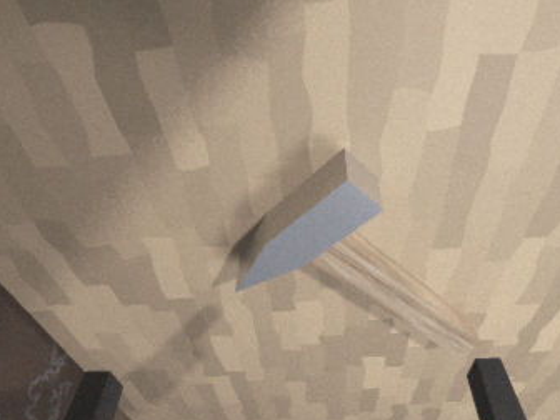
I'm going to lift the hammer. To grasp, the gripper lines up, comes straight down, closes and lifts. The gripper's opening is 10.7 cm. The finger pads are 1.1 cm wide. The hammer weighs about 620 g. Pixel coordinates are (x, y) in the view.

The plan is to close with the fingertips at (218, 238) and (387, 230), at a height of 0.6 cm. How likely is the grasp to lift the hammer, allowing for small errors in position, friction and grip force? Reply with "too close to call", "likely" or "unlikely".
too close to call
